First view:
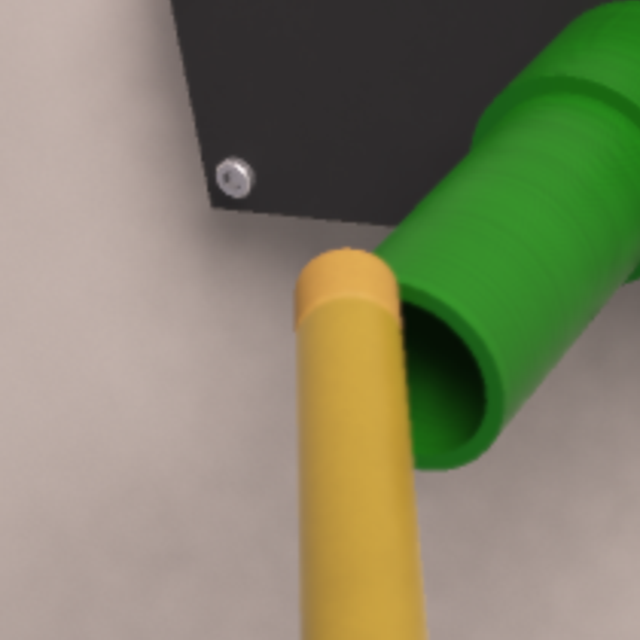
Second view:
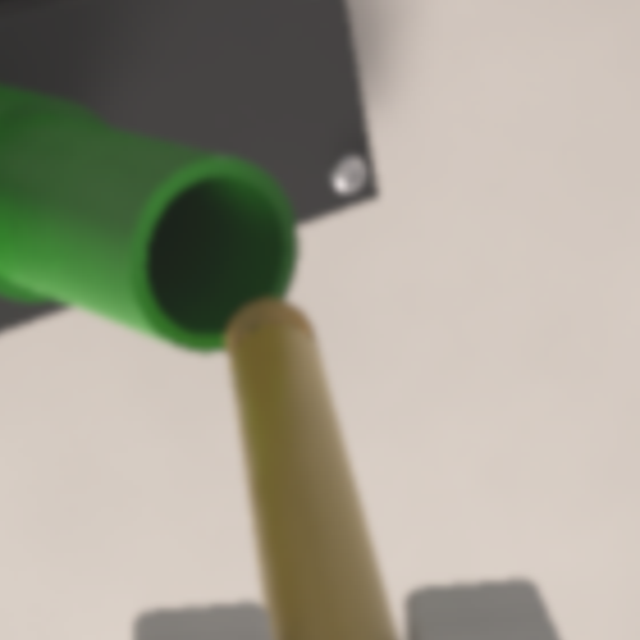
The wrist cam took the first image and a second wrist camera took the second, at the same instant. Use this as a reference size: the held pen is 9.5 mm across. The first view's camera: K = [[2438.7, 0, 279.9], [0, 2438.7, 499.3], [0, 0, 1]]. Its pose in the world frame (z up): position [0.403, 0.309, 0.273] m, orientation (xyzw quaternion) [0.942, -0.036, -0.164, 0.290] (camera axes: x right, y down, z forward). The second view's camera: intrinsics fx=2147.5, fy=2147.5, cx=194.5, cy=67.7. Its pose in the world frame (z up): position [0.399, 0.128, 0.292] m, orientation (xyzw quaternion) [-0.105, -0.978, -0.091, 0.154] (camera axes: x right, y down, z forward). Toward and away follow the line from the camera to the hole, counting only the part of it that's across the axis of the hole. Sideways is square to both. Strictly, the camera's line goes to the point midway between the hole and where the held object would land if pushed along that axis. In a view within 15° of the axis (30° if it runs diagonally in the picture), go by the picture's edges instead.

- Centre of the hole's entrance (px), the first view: [403, 377]
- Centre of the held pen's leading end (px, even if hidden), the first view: [345, 289]
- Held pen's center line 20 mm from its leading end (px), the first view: [351, 405]
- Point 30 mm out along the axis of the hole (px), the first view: [246, 554]
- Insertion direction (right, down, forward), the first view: [0.48, -0.54, 0.69]
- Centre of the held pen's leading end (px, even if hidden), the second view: [270, 339]
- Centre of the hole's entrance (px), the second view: [216, 255]
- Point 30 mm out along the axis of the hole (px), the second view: [384, 309]
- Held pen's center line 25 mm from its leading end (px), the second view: [287, 420]
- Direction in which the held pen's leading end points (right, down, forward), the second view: [-0.03, -0.18, 0.98]
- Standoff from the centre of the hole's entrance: 2 mm
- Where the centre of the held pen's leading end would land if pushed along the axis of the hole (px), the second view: [260, 335]
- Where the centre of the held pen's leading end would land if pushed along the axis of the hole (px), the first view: [355, 278]
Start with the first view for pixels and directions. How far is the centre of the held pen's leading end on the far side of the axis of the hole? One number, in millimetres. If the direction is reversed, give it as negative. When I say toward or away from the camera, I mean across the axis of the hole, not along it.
-5
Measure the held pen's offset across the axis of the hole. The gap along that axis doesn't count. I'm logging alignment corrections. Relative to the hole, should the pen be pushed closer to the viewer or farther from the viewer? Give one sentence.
It should be pushed farther from the viewer.
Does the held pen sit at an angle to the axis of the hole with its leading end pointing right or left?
Left
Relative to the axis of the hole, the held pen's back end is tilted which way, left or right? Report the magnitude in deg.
22 degrees right
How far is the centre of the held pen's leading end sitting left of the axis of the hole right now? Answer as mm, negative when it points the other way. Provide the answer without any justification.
10
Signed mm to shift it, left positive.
-10 mm
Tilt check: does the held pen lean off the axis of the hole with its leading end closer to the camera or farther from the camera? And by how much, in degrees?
20 degrees farther
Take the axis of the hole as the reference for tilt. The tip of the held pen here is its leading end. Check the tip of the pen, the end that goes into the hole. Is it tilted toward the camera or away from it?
Away from it
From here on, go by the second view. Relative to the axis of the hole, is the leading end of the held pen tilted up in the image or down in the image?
Up
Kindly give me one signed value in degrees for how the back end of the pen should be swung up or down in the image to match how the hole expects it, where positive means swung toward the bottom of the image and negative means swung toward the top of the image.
-15°
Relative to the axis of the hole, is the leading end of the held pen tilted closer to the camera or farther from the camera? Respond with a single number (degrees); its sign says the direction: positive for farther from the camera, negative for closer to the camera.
26
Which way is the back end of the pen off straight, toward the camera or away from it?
Toward the camera, by 26°.
